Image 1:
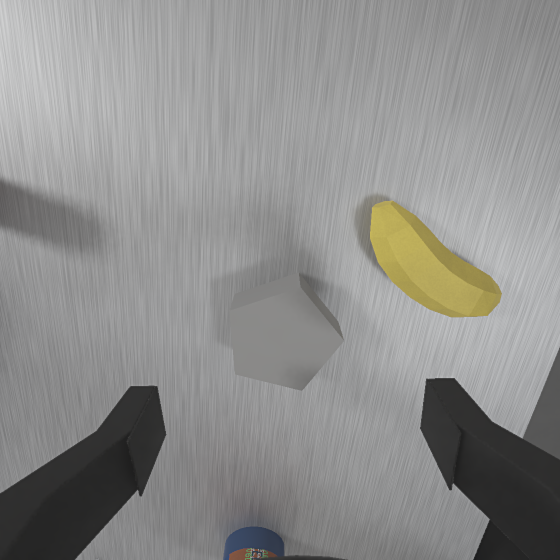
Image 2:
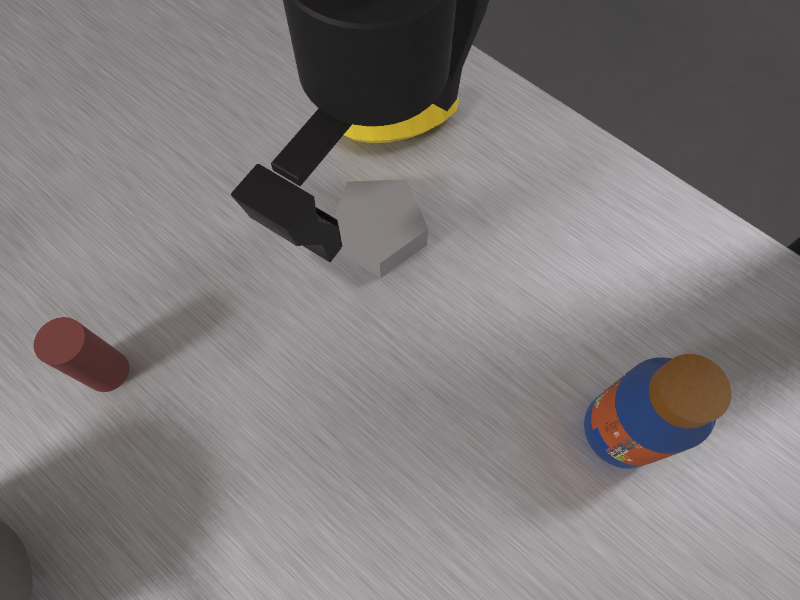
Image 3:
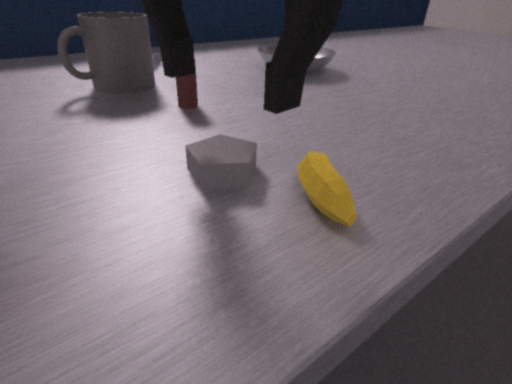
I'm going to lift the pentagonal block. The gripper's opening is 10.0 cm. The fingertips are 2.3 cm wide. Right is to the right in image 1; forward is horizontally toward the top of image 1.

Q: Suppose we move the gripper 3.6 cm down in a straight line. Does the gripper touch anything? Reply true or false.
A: false
